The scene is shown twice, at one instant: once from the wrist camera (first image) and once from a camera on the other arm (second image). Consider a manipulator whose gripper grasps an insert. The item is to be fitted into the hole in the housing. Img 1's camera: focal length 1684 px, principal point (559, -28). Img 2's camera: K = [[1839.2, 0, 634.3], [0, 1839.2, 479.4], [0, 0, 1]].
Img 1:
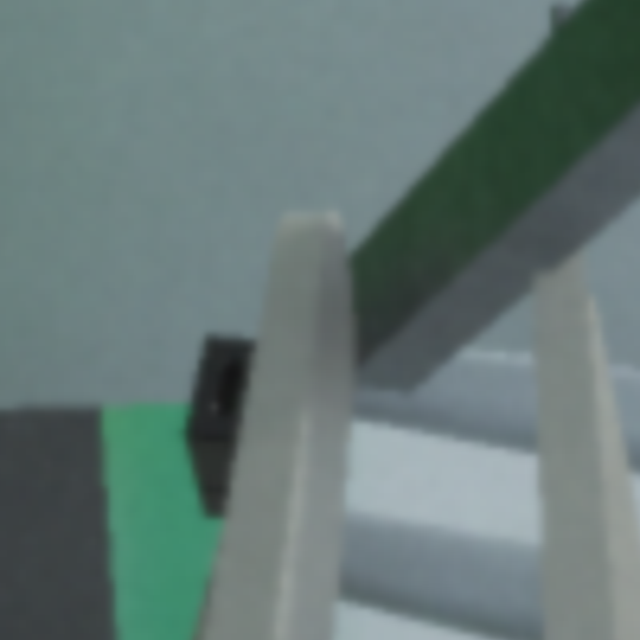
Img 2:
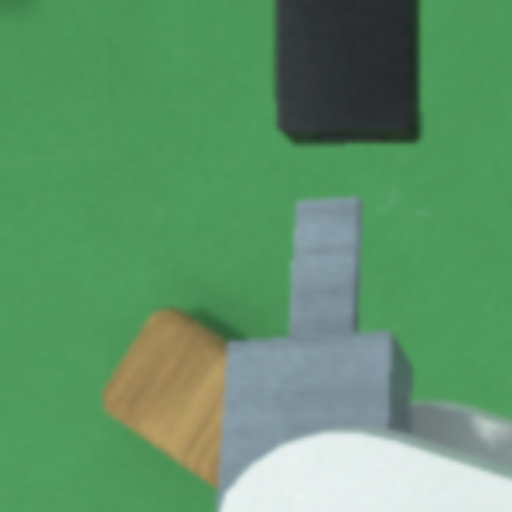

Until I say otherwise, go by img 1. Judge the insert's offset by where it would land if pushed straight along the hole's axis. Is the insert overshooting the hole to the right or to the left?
right
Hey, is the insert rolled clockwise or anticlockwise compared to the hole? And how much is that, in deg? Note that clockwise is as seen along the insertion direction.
Hard to tell from this view: probably between 0.0° and 29.0° anticlockwise. A closer look or another angle would help.
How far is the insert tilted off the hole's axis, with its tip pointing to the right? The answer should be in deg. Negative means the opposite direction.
-19.9
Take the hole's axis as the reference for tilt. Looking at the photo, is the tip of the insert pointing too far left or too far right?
It's pointing too far left.
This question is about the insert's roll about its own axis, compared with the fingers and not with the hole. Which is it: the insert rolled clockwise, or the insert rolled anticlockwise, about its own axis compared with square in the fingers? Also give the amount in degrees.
Unclear from this view: probably between 19.0° clockwise and 10.0° anticlockwise. I'd look again from closer, or from another side.
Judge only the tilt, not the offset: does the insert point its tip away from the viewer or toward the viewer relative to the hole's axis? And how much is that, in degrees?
Away, 5.8°
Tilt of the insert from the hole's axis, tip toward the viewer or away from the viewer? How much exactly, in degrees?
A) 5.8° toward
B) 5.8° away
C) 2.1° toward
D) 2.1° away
B
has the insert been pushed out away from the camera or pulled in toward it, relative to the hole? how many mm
pulled in toward the camera, 3 mm
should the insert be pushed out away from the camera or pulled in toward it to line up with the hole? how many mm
pushed out away from the camera, 3 mm
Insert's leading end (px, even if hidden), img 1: (331, 370)
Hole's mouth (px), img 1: (227, 386)
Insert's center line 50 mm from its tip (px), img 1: (581, 127)
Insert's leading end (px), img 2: (329, 202)
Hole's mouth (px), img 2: (350, 137)
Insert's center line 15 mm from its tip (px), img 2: (319, 398)
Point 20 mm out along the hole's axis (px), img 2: (353, 402)
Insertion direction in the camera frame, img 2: [-0.01, -1.00, 0.00]
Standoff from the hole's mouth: 6 mm
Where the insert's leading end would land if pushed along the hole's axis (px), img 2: (328, 111)
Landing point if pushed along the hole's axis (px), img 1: (332, 397)
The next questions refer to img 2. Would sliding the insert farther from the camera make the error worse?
No
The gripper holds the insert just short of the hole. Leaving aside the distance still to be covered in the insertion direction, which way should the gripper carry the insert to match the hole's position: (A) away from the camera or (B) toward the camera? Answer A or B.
A
